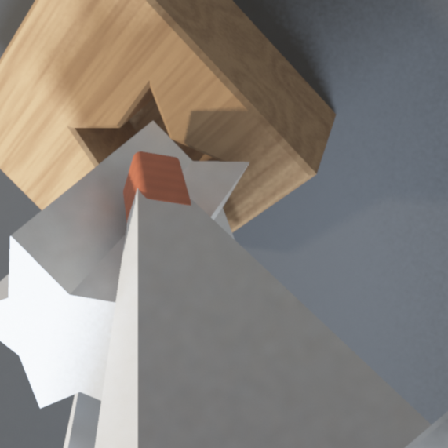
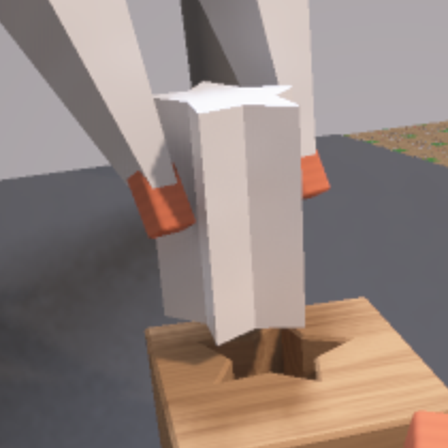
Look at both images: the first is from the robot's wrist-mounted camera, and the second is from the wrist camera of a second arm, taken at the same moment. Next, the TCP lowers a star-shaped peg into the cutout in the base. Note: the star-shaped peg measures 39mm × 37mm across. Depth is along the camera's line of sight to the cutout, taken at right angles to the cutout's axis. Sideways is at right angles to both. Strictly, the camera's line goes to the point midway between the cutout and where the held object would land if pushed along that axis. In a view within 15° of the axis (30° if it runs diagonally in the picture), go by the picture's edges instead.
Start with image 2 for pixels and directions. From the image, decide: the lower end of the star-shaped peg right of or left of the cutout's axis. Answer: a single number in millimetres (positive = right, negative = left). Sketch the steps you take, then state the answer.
Leading end at [241, 311], cutout at [274, 351]
Gap along the axis ≈ 7.7 mm
Pushed straight in, it lands at [243, 336]
Its miss has a component of 29.5 px left
Scale that way ≈ 3.7 px/mm
Offset = 29.5 / 3.7 = 8.0 mm
Answer: -8.0

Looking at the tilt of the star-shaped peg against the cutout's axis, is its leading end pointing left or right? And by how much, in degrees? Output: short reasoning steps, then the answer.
Leading end at [241, 311]
50 mm back along its center line: [229, 129]
If it were straight, that would be at [225, 127]
The difference has a component of 4.3 px right
At about 4.09 px/mm, that's 4.3 / 4.09 = 1.1 mm
Its rear end leans asin(1.1 / 50) = 1° that way, so its leading end points left
Answer: 1° left

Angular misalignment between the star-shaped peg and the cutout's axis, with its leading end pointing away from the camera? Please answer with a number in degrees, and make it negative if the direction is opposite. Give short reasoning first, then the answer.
If it were straight, the star-shaped peg would be seen about 67° from end-on
It's seen about 65° from end-on
Its rear end leans 67 - 65 = 2° towards the camera, so its leading end points away from the camera
Answer: 2

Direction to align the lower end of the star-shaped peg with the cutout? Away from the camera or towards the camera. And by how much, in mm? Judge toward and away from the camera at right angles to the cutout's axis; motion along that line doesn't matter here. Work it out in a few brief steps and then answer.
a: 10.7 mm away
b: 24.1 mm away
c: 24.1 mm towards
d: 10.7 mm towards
Image 2: leading end at [241, 311], cutout at [274, 351]
Image 1: leading end at [177, 200], cutout at [139, 168]
Let g be the gap along the axis, d the offset away from image 2's camera, and s the offset to the right in image 2
s ≈ -8.0 mm
In image 2 it looks 11.4 mm out along the axis: 0.9 g + 0.43 d + 0.01 s = 11.4
In image 1 it looks 12.2 mm across the axis (right is positive): 0.97 d - 0.23 s = 12.2
Solving: g = 7.7 mm, d = 10.7 mm
Answer: d

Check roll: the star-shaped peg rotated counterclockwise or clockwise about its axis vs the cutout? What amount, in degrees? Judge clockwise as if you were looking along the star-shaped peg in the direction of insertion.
26° counterclockwise
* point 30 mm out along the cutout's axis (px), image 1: [90, 221]
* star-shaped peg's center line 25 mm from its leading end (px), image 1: [135, 249]
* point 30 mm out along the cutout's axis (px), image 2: [266, 244]
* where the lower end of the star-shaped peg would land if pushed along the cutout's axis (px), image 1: [186, 187]

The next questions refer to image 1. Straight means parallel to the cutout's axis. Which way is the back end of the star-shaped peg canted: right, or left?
It's canted left.

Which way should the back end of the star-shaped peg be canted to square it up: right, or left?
It should be canted right.
